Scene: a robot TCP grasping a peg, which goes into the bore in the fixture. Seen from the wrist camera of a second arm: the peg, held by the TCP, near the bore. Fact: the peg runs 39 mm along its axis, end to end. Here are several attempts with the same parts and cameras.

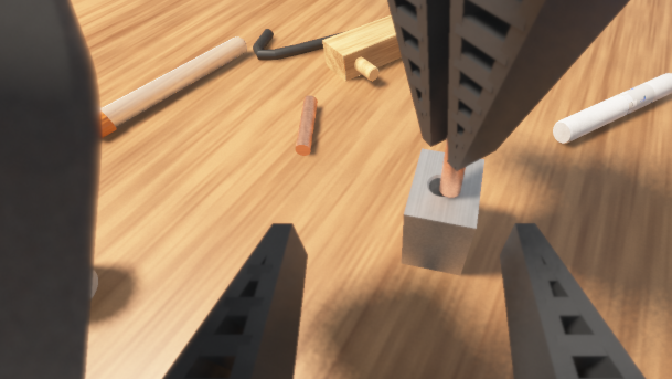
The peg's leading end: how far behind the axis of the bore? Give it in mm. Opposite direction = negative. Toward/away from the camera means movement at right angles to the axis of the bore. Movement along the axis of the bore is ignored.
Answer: -2.1

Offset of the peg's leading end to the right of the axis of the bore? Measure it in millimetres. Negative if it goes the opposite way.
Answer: 3.1

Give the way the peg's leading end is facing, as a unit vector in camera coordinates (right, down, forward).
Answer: [-0.02, 0.62, 0.78]

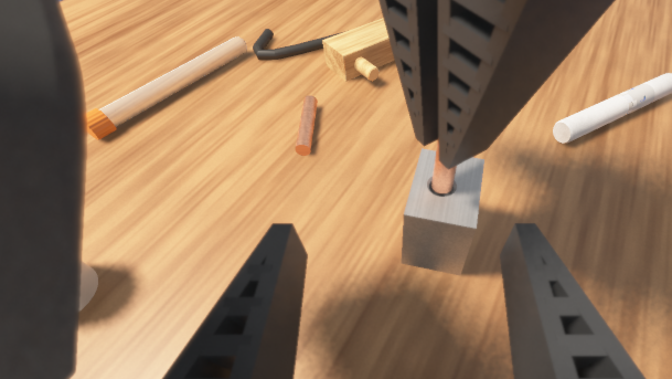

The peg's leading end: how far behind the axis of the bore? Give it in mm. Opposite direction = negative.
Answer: -0.3

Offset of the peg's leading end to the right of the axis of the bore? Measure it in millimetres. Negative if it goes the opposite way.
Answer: 0.1

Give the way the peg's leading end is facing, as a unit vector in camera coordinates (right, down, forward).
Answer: [-0.03, 0.59, 0.81]

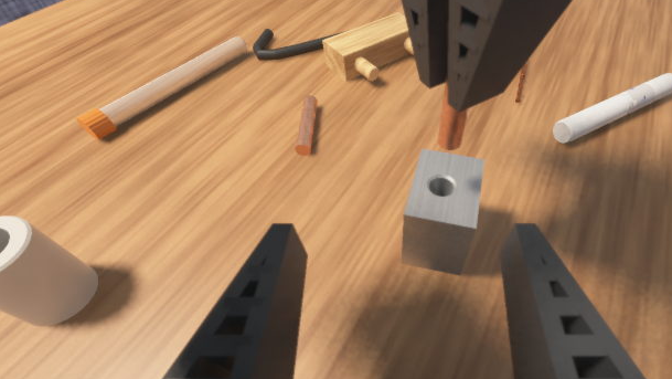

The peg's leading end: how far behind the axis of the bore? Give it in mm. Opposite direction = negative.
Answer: 0.0

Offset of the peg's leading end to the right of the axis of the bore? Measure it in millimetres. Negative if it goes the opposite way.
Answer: 0.0

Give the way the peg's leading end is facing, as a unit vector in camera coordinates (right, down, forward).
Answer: [-0.03, 0.59, 0.81]

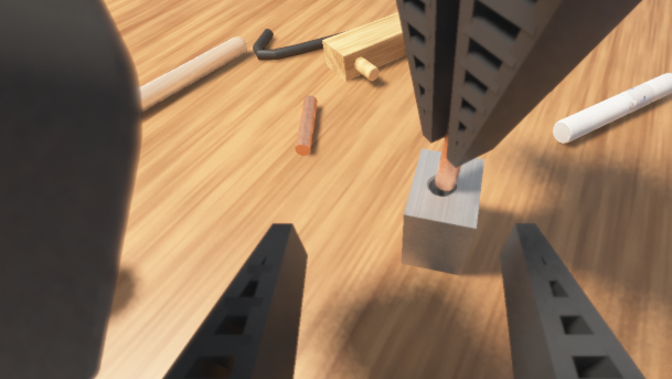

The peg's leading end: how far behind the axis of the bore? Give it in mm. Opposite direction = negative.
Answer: 0.8

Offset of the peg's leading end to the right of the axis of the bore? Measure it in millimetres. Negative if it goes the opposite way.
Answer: 1.1

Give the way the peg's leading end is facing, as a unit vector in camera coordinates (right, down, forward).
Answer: [-0.08, 0.57, 0.82]

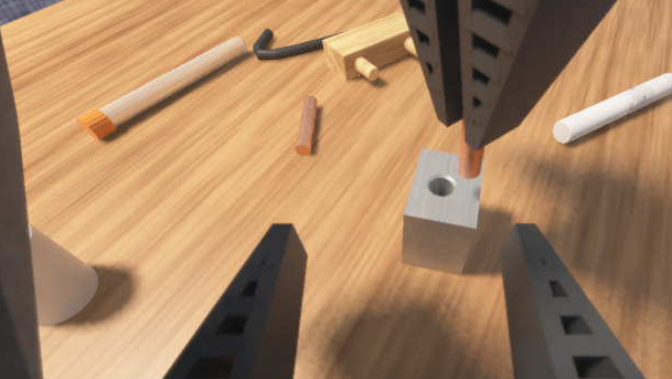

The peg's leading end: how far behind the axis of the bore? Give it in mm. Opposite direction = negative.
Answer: -2.2

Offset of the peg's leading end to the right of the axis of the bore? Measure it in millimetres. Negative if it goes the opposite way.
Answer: 7.8

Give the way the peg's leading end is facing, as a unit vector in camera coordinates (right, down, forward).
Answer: [0.06, 0.56, 0.82]

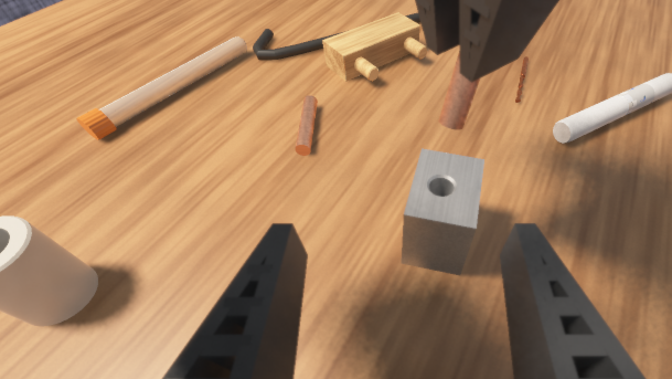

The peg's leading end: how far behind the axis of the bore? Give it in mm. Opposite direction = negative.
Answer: -1.7

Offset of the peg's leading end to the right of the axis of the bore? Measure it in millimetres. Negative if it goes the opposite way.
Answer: -0.4

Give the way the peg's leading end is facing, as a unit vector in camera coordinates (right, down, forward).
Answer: [-0.22, 0.77, 0.60]

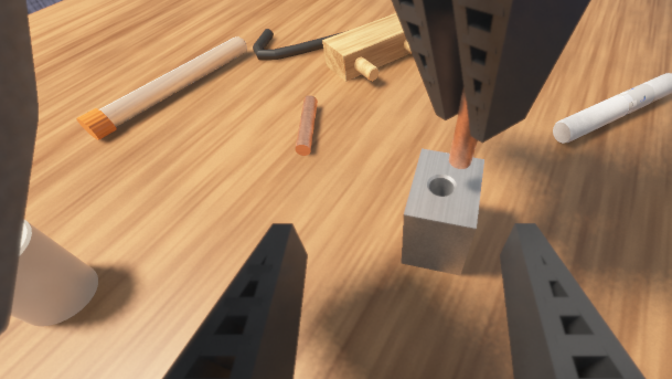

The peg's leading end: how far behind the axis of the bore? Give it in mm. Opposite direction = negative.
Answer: 1.1

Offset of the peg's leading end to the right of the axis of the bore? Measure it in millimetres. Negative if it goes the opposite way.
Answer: 4.4

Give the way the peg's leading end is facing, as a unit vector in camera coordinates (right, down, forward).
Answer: [-0.04, 0.54, 0.84]

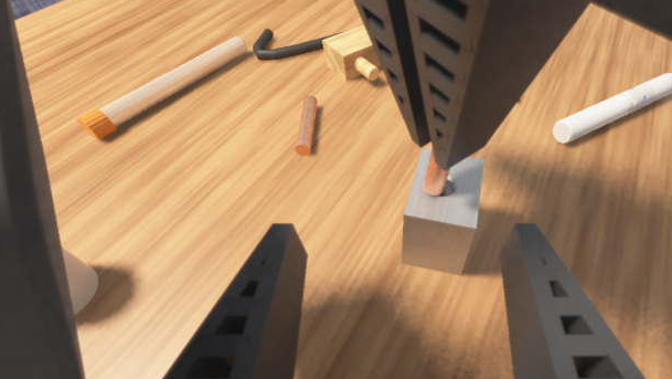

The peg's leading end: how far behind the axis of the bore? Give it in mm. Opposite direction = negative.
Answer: -2.5

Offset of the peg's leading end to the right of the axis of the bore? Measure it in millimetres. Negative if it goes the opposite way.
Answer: -2.8

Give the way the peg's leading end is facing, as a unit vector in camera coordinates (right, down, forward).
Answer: [-0.14, 0.64, 0.76]
